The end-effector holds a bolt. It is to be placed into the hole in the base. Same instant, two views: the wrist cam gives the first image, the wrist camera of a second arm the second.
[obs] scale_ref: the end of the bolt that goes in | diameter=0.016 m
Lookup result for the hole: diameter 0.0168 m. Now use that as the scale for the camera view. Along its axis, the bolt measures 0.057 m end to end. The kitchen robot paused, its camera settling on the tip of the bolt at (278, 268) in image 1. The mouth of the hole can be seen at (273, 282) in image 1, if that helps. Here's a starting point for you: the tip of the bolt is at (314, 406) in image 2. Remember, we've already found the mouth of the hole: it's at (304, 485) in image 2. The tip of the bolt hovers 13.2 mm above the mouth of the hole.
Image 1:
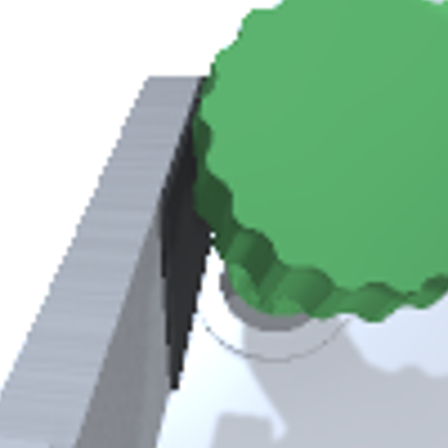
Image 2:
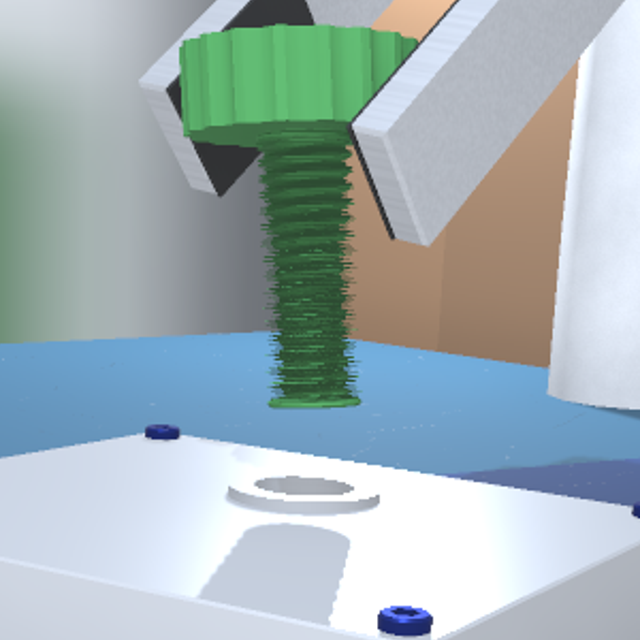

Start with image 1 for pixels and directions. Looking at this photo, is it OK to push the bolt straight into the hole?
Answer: No. Tilt the bolt's back end 7 deg left, pivoting on its tip. Move the bolt 1.7 mm away from the camera. Then guide it straight in.
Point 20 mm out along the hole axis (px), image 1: (281, 244)
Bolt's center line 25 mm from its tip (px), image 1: (314, 217)
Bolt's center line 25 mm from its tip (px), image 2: (308, 252)
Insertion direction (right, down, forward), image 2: [-0.07, 0.97, 0.23]
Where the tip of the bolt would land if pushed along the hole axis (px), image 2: (311, 484)
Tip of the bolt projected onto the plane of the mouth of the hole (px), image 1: (273, 292)

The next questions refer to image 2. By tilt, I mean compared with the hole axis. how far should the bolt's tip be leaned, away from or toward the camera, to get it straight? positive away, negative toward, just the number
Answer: +5°

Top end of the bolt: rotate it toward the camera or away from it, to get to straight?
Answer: Toward

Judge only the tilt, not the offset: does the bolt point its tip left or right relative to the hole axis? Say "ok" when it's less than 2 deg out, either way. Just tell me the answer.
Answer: Right

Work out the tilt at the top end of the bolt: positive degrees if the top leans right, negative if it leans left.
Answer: -5°

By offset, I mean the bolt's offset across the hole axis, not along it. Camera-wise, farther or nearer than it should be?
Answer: Farther

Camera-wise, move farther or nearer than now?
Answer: Nearer
